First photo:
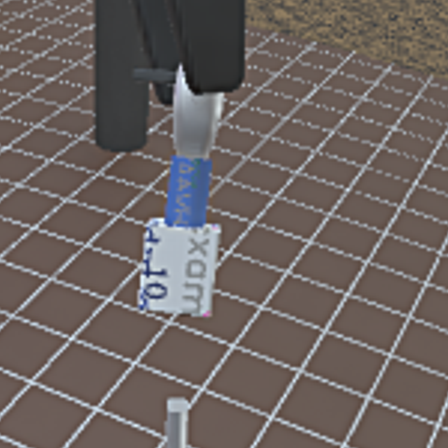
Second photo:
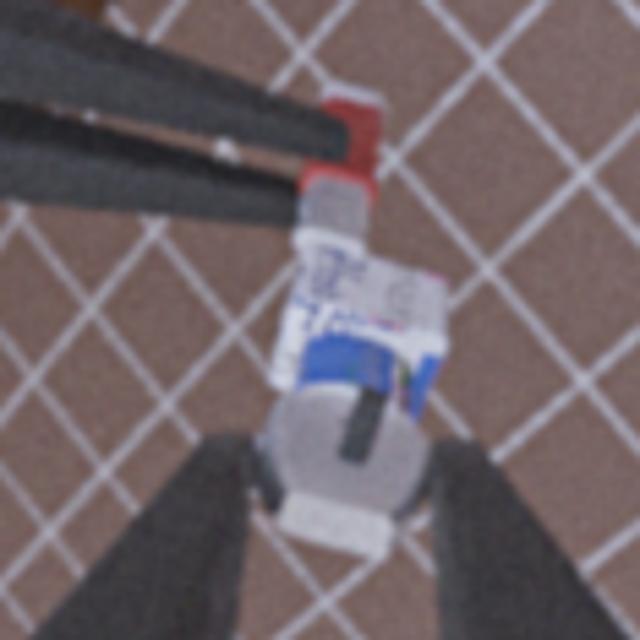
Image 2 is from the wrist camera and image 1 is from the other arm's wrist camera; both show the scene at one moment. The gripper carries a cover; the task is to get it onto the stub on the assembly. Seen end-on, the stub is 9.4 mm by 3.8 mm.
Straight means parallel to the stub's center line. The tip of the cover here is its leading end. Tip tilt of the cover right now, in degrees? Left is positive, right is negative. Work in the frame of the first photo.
+4°
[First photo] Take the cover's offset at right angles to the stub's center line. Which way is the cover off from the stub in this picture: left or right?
left
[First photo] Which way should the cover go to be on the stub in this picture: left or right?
right
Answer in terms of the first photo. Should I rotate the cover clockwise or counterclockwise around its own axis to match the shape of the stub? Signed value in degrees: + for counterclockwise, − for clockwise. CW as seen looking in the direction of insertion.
1
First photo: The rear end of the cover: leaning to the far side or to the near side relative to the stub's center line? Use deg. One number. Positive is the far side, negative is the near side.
0
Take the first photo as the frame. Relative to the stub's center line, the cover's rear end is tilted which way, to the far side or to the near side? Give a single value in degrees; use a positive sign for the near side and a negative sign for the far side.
0
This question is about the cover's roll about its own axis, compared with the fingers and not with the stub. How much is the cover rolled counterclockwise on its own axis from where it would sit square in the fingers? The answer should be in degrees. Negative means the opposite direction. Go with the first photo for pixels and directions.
-15
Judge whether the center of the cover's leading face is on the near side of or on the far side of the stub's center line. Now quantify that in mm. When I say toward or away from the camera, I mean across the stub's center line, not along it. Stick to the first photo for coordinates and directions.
Far side, 5.6 mm
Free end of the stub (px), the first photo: [177, 404]
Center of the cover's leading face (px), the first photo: [175, 305]
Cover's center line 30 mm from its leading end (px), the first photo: [193, 144]
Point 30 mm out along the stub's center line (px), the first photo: [183, 242]
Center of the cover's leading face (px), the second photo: [365, 302]
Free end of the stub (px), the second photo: [329, 246]
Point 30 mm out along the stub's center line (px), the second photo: [313, 338]
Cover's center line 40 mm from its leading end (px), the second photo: [341, 477]
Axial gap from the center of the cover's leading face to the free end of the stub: 17.6 mm
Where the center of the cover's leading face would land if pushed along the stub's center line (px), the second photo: [370, 250]
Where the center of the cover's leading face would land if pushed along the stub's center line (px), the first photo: [172, 396]
